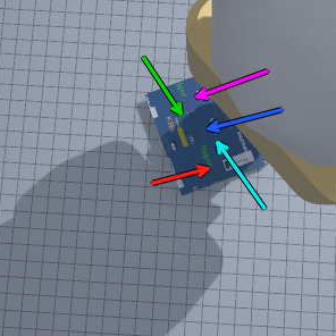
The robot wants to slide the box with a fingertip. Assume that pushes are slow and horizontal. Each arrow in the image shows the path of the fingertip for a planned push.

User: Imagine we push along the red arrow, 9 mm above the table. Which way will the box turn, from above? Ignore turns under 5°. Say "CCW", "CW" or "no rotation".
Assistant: CCW
